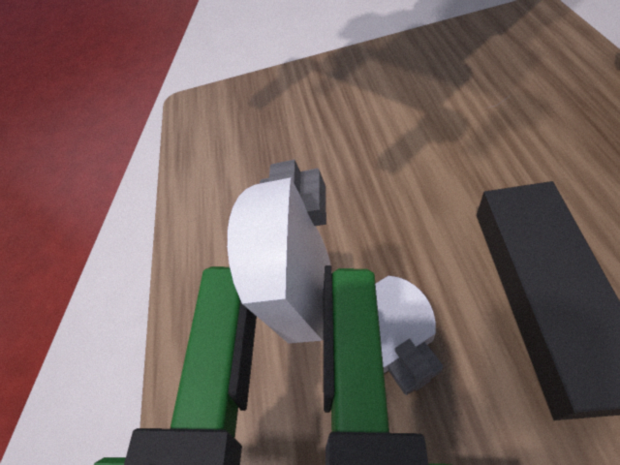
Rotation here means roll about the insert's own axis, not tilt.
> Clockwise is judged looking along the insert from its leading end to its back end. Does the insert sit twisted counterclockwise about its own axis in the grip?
No

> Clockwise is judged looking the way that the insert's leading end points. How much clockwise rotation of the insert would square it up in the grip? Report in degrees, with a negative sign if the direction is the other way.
16.7

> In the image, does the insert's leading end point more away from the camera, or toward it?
Away
